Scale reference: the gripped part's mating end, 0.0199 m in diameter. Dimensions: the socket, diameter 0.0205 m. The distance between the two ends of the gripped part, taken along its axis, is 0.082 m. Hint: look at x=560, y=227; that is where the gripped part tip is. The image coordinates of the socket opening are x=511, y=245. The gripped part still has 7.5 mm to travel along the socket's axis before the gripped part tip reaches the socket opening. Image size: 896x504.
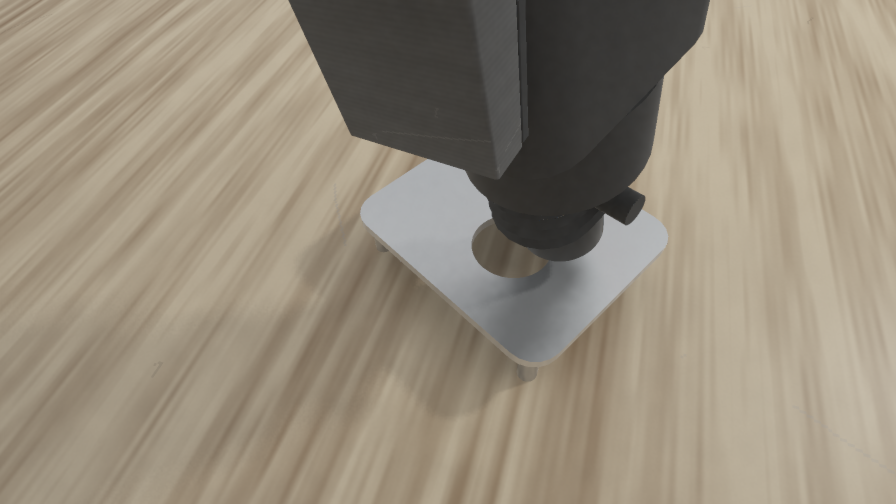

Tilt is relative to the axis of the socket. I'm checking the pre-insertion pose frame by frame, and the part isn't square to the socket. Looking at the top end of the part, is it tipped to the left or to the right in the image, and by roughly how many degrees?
To the left, about 10°
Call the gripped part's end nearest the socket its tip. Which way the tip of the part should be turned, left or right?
It should be turned to the left.
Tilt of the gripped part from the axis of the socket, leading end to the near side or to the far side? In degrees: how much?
far side, 9°
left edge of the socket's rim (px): x=472, y=238
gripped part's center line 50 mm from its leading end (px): x=546, y=60
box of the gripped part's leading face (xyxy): [521, 195, 601, 261]
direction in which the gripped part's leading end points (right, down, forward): [0.23, 0.49, 0.84]
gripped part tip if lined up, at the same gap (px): x=513, y=225
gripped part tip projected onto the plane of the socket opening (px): x=556, y=246
